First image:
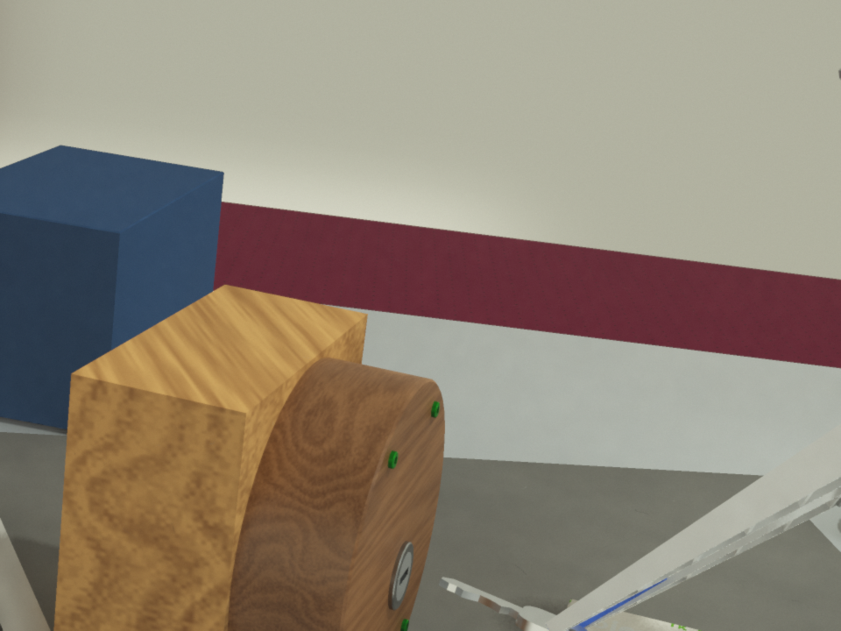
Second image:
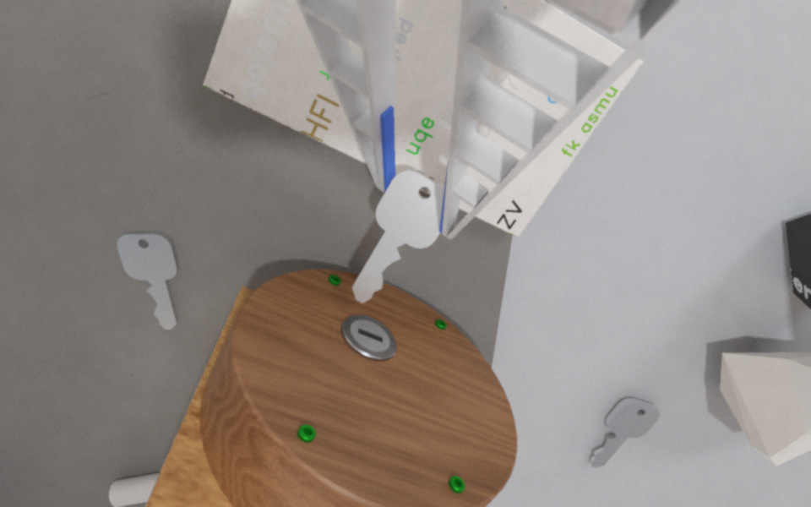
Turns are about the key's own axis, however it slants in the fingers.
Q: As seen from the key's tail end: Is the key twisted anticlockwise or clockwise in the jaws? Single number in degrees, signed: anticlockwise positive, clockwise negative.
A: 17.1
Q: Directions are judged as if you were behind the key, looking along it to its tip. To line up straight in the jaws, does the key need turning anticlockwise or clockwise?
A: clockwise
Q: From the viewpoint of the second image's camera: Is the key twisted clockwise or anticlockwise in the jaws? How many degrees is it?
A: anticlockwise, 17.1°
